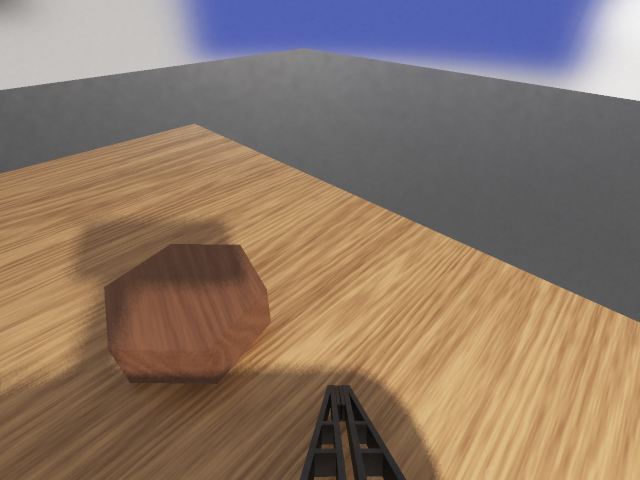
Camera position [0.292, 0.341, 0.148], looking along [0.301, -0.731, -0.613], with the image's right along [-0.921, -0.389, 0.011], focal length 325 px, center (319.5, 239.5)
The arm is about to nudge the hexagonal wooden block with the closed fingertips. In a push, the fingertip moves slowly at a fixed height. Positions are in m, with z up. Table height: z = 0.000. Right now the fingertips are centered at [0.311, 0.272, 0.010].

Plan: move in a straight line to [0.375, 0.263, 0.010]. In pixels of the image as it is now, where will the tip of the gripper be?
[227, 329]

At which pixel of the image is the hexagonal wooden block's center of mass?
[191, 305]

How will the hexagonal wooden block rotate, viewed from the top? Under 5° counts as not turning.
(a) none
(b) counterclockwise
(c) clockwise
a
